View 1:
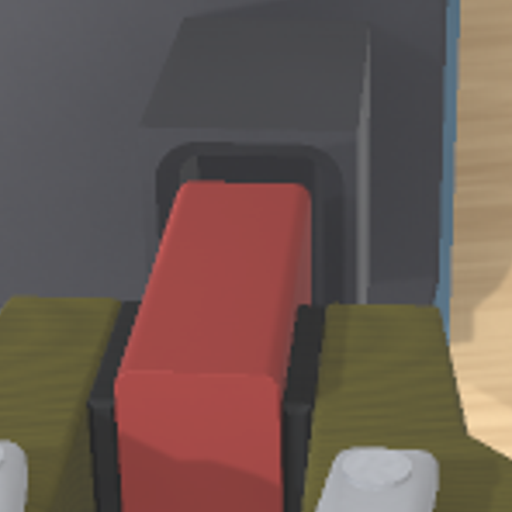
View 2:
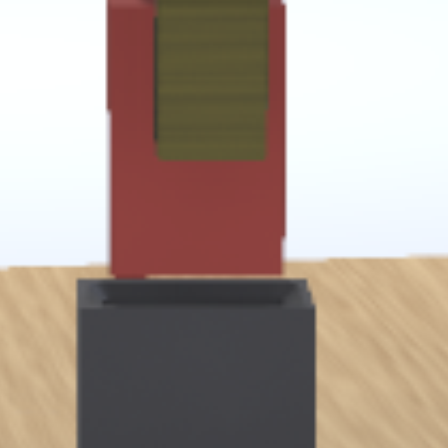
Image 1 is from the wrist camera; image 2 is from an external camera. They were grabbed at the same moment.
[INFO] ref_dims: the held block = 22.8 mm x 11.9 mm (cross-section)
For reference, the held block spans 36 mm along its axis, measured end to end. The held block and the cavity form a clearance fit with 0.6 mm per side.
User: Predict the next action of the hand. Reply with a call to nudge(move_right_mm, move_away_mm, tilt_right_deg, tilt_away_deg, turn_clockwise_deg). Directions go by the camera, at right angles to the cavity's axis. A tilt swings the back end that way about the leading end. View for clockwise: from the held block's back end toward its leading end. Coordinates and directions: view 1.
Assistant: nudge(0.2, 0.1, 0, 0, 0)
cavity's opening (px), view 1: (252, 284)
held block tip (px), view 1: (246, 298)
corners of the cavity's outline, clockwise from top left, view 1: (176, 162), (321, 165), (322, 398), (186, 395)
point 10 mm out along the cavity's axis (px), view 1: (241, 332)
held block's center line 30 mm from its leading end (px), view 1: (211, 465)
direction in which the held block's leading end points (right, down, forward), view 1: [0.01, -0.48, 0.88]
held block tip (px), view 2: (196, 268)
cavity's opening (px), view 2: (194, 293)
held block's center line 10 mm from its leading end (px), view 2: (196, 195)
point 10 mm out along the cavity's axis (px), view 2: (195, 220)
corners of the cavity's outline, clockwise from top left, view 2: (101, 284), (283, 283), (289, 302), (103, 304)
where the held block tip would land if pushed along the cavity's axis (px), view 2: (196, 293)
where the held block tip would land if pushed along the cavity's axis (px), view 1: (250, 282)
